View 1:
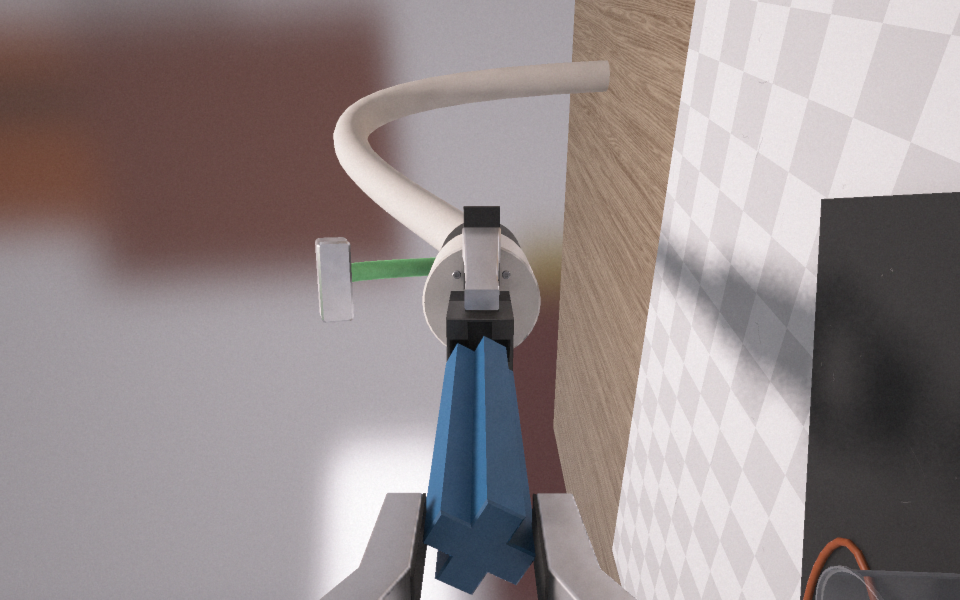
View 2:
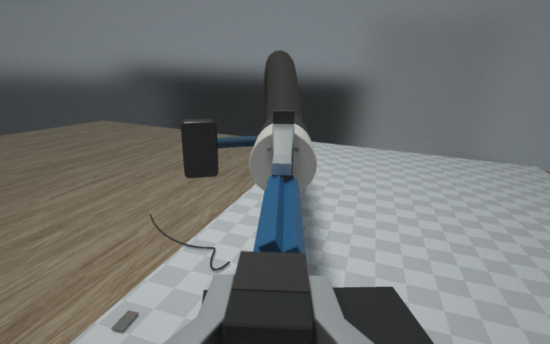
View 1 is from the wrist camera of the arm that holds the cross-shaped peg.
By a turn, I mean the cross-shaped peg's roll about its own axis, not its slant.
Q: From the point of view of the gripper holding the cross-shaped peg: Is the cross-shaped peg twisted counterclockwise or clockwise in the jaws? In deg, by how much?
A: clockwise, 29 deg

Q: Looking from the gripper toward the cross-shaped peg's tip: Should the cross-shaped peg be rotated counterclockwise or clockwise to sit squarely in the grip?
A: counterclockwise

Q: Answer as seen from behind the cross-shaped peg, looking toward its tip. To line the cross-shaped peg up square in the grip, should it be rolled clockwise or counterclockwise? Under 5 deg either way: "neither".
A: counterclockwise

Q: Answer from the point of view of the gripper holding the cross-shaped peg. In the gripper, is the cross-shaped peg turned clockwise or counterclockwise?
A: clockwise
